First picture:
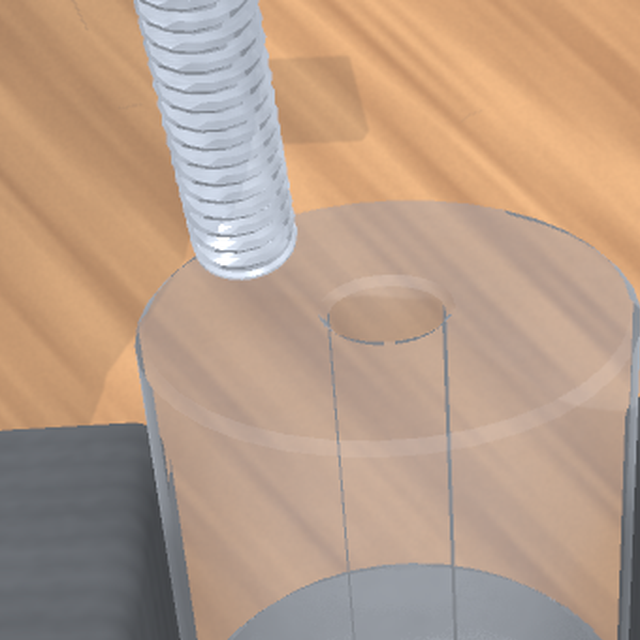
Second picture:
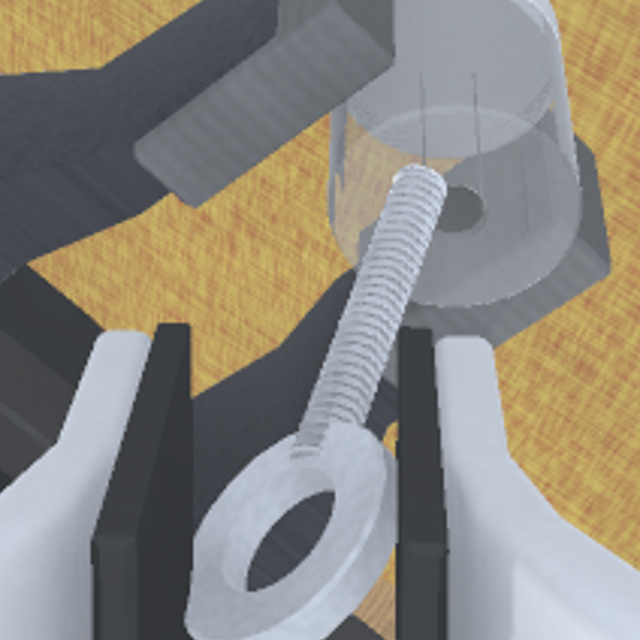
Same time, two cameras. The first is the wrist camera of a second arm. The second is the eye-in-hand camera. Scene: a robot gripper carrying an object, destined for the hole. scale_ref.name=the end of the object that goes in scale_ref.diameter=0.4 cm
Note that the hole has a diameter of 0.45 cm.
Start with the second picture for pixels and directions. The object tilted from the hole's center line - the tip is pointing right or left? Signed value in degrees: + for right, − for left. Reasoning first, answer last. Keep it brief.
Tip at (422, 182)
30 mm back along its center line: (292, 531)
If it were straight, that would be at (430, 485)
The difference has a component of 142.2 px left
At about 16.38 px/mm, that's 142.2 / 16.38 = 8.7 mm
Its tail end leans asin(8.7 / 30) = 17° that way, so its tip points right
=> 17
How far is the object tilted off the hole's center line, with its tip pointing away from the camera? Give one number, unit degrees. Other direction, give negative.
-11
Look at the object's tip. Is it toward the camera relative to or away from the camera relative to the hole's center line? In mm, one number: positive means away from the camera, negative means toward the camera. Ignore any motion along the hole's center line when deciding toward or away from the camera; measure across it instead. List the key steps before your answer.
The second picture: tip at (422, 182), hole at (454, 212)
The first picture: tip at (245, 243), hole at (386, 307)
Let g be the gap along the axis, d the offset away from the second picture's camera, and s the offset to the right in the second picture
s ≈ -2.3 mm
In the second picture it looks -2.2 mm out along the axis: 0.61 g + 0.79 d + 0.01 s = -2.2
In the first picture it looks 2.7 mm out along the axis: 0.87 g - 0.3 d + 0.38 s = 2.7
Solving: g = 2.5 mm, d = -4.7 mm
=> -4.7
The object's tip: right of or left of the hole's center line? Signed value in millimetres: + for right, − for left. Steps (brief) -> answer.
Tip at (422, 182), hole at (454, 212)
Gap along the axis ≈ 2.4 mm
Pushed straight in, it lands at (421, 162)
Its miss has a component of 30.9 px left
Scale that way ≈ 13.55 px/mm
Offset = 30.9 / 13.55 = 2.3 mm
=> -2.3
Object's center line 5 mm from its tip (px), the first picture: (225, 145)
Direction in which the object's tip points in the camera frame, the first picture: [0.09, 0.56, 0.83]
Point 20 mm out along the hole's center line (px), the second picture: (463, 398)
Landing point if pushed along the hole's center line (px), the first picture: (251, 300)
